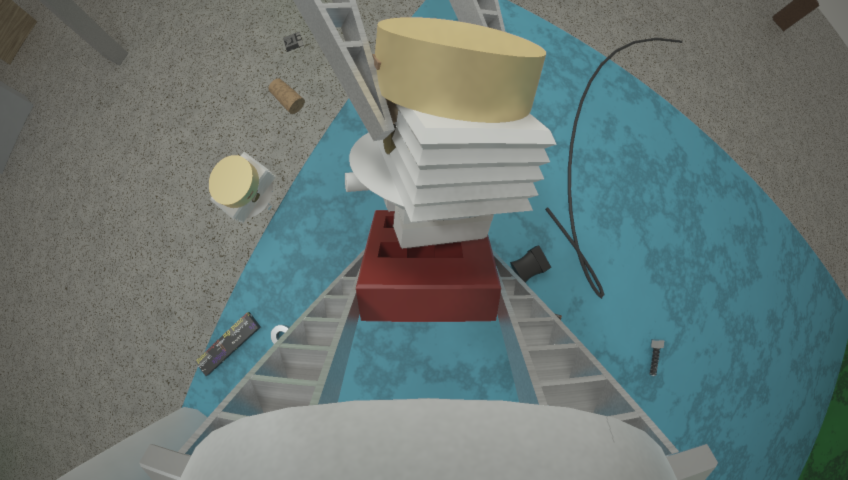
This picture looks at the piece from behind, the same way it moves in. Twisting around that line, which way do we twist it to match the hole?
Clockwise.
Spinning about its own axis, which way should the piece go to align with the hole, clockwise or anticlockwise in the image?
It should go clockwise.
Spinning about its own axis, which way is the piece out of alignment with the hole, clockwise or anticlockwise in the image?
It's out anticlockwise.
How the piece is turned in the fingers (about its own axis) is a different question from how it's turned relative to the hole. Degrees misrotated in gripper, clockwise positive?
+16°
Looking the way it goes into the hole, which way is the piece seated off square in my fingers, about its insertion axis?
Clockwise
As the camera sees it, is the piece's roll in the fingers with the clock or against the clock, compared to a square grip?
with the clock
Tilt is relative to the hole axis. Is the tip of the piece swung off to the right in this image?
No.
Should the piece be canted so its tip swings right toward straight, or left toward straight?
Right
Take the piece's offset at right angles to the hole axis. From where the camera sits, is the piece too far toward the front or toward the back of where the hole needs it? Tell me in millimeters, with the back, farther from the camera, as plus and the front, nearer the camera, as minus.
-6.1 mm
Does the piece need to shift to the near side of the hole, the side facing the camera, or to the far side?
far
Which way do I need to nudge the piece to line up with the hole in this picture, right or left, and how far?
Left, 3.8 mm
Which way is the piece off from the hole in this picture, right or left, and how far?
Right, 3.8 mm
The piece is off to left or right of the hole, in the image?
Right
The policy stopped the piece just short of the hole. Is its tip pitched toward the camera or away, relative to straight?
Its tip is pitched away from the camera.
